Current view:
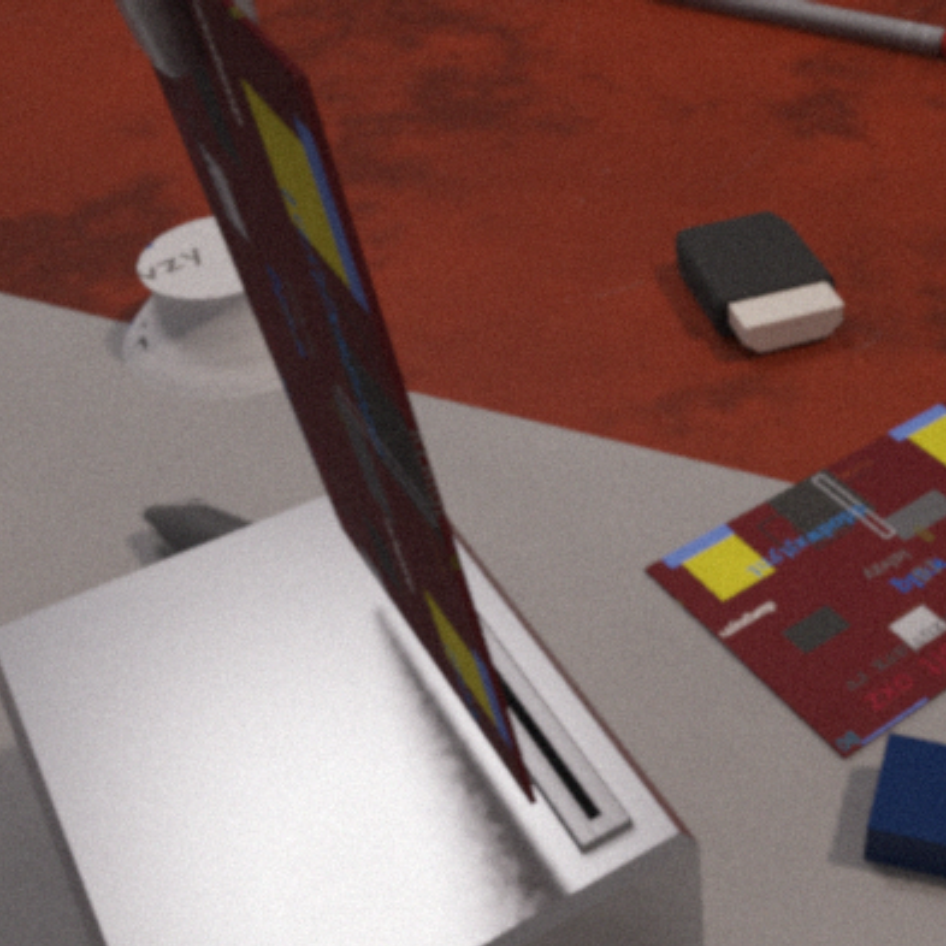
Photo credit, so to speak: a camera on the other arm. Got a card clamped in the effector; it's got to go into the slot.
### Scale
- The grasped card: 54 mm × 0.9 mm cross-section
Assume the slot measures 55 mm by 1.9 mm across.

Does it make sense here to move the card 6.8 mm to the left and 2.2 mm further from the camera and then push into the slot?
No. That move goes the wrong way. Swing the card's back end 3° to the right, pivoting on its leading end. Shift the card 6.8 mm to the right and 2.2 mm further from the camera. Then push it straight in.

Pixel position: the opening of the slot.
(491,671)

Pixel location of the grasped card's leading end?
(430,653)

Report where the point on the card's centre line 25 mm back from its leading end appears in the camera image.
(377,511)

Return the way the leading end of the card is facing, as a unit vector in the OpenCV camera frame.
[0.05, 0.66, 0.75]

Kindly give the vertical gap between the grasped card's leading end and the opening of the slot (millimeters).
8.5

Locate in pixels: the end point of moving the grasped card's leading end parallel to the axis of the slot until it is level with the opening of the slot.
(442,696)

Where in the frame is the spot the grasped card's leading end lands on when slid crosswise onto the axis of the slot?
(481,628)

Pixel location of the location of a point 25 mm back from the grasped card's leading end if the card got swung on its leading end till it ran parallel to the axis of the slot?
(390,504)
